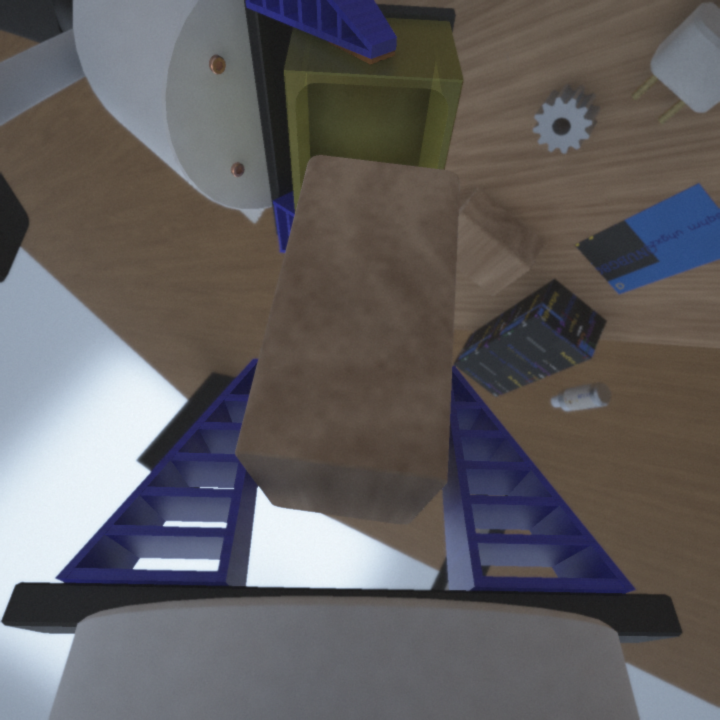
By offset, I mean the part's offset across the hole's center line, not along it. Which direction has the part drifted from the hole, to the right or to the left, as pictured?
It has drifted to the right.
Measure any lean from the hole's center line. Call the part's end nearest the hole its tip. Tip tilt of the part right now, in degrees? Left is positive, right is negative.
-7°
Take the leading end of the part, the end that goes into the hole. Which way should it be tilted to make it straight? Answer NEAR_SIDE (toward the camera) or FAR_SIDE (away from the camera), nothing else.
FAR_SIDE
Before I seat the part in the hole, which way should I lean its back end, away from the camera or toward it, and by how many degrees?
Toward the camera, by 8 degrees.
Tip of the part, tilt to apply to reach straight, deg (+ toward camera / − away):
-8°
